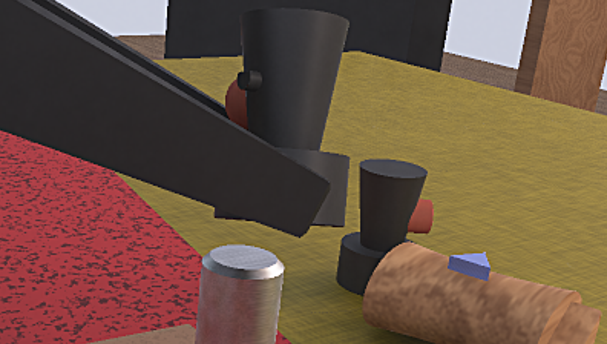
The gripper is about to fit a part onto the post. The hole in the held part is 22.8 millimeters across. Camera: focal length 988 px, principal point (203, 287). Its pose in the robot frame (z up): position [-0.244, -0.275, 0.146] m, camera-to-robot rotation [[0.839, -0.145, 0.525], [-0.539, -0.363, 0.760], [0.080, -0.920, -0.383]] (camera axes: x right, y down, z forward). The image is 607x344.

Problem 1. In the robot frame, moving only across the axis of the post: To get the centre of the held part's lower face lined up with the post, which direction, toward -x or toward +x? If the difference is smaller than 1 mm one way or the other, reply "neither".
+x

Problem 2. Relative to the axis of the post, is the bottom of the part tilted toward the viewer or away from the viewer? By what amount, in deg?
Toward, 19 degrees

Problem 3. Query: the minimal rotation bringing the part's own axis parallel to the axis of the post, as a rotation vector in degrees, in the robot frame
[16, -10, 0]

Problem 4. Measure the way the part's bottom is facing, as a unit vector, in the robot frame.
[-0.17, -0.27, -0.95]

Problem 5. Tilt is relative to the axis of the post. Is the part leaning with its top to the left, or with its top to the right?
Top to the left

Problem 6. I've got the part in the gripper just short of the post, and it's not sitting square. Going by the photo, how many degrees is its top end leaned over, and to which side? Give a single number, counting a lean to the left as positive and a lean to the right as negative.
2°

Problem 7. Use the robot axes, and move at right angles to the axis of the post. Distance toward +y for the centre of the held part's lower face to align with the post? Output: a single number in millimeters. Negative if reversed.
16

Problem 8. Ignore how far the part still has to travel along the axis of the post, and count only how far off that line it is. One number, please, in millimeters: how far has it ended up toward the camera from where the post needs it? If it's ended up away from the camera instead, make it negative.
+14 mm

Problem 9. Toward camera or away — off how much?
14 mm toward the camera.

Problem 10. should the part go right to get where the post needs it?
no

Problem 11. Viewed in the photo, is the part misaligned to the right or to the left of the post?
Right

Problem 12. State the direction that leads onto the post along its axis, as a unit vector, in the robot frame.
[0.00, 0.00, -1.00]
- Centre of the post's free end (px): (243, 256)
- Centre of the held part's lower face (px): (278, 222)
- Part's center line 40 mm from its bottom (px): (291, 56)
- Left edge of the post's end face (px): (210, 253)
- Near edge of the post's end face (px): (241, 268)
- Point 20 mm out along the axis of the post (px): (251, 183)
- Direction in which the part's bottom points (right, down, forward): [-0.07, 1.00, 0.06]
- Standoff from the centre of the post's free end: 15 mm
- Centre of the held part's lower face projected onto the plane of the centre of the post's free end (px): (272, 279)
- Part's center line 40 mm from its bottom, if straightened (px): (297, 56)
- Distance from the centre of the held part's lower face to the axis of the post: 16 mm
